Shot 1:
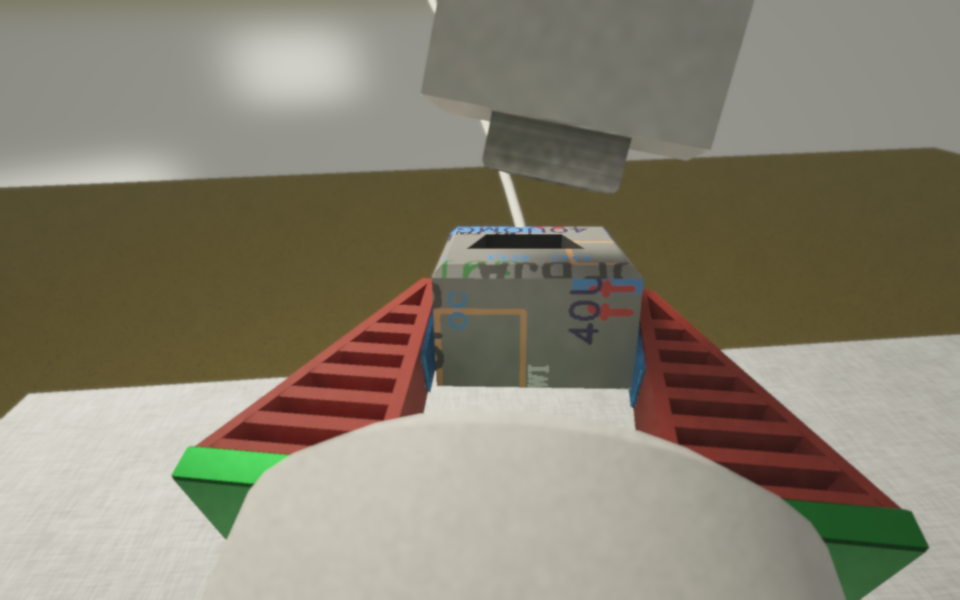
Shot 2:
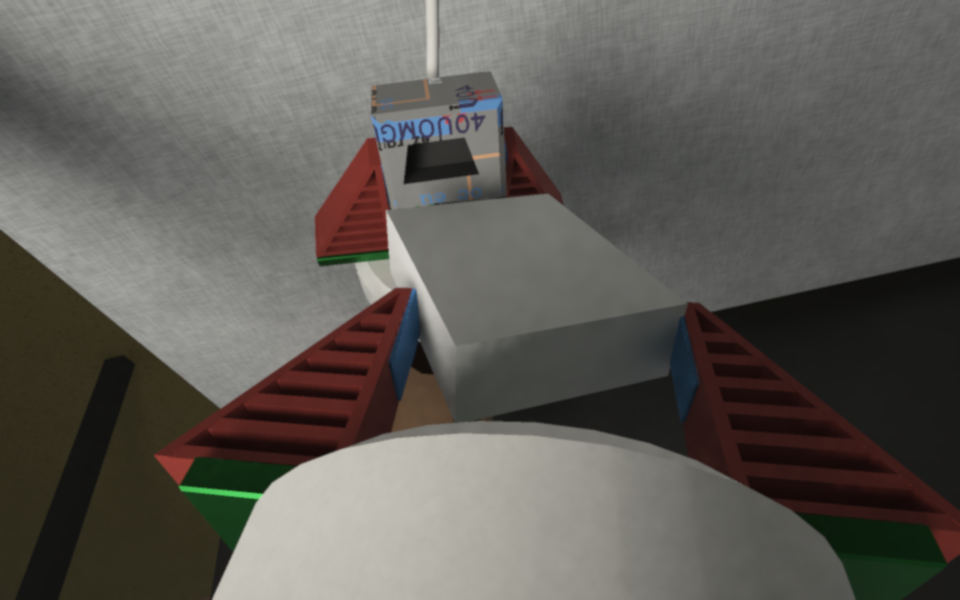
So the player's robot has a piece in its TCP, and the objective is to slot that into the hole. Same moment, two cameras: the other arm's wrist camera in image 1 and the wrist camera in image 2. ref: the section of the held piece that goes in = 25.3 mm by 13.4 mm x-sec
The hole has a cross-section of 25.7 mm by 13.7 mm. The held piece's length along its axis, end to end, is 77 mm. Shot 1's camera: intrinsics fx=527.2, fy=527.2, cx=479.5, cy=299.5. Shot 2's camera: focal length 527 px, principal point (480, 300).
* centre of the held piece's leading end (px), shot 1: (549, 181)
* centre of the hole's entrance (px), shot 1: (524, 241)
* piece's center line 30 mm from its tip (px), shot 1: (588, 16)
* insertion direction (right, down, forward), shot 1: [0.01, 0.94, 0.35]
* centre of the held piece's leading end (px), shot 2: (460, 219)
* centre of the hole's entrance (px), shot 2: (438, 160)
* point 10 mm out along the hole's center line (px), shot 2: (441, 176)
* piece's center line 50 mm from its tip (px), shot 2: (521, 296)
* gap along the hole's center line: 15 mm
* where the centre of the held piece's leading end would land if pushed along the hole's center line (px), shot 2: (455, 194)
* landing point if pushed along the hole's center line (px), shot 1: (546, 257)
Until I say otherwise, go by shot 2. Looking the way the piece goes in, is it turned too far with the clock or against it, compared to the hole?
With it
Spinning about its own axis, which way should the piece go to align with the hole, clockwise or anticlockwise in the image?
It should go anticlockwise.
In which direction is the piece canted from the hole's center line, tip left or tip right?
left
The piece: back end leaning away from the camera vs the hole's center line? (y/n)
no
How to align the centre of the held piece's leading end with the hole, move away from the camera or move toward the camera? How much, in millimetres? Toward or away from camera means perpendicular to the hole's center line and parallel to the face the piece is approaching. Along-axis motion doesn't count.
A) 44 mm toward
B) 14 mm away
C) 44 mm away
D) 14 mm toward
D
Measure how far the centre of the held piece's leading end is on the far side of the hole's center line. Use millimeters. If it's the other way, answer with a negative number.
+14
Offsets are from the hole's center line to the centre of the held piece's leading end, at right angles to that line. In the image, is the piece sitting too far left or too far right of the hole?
Right
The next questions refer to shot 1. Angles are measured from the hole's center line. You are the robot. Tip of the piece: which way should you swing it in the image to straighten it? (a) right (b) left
a
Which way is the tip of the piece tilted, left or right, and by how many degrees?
Left, 12 degrees
